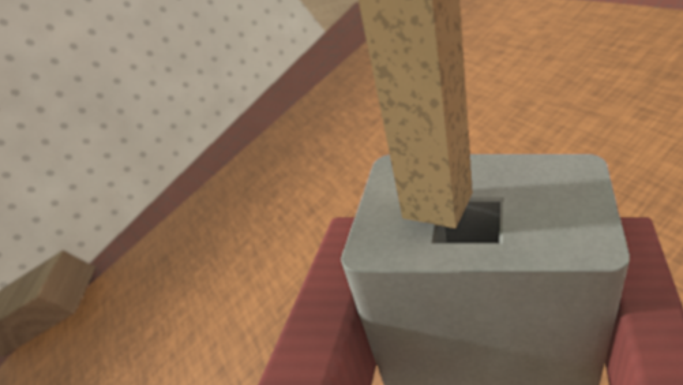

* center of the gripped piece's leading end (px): (438, 206)
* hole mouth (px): (469, 219)
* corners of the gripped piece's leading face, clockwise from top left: (423, 185), (472, 193), (455, 228), (402, 219)
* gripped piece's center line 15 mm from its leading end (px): (425, 106)
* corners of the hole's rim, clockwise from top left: (441, 199), (500, 199), (499, 241), (434, 241)
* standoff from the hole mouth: 0.0014 m
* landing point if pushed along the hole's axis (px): (439, 213)
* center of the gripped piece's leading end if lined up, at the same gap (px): (468, 211)
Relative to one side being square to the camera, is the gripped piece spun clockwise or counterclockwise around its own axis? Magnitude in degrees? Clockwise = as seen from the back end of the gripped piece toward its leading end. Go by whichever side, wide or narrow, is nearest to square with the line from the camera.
25.1° clockwise
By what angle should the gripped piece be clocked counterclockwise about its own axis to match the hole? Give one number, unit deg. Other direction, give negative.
14.4
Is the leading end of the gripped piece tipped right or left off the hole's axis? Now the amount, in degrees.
0.0°
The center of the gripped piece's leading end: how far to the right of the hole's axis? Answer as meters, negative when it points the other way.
-0.0038
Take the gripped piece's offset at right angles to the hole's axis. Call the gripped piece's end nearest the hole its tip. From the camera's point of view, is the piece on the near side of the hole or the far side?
The far side.
